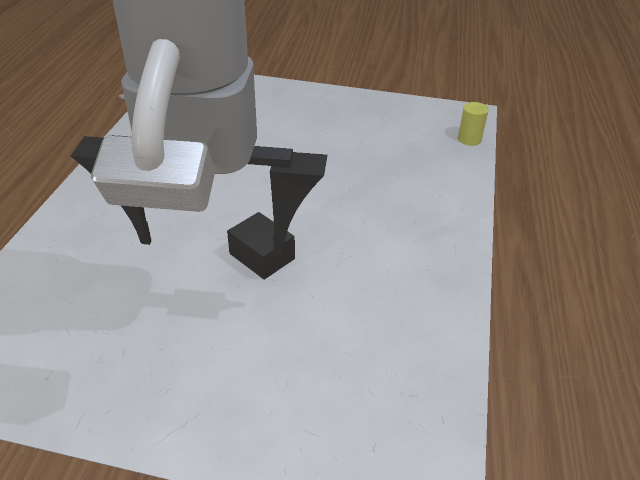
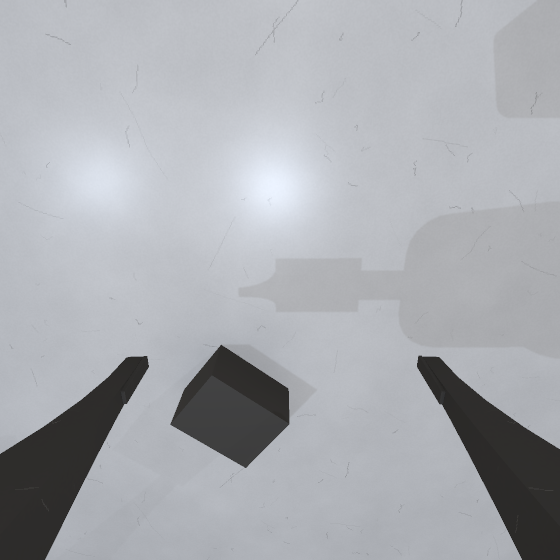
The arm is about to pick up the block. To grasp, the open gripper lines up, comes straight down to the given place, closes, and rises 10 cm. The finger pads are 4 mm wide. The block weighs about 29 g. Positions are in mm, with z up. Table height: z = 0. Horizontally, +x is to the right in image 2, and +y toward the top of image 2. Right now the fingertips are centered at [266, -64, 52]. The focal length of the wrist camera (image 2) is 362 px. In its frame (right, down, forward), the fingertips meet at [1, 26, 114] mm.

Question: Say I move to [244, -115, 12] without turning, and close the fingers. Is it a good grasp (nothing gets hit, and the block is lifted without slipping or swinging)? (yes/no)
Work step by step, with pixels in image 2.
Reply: Open fingertips: [144, 405] and [325, 405]
Their height above the table: 12 mm
Way in: clear.
The fingers overlap it by 12 mm from their tips.
Width at the pads: 51 mm
Once gripped, the pads press on it head-on.
Weight: about 29 g
Center of mass: [233, 405], 2 mm horizontally from the middle of where it's gripped
The pads can hold that.
Answer: yes

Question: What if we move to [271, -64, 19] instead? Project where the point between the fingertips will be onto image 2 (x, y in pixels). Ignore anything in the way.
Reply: [292, 315]
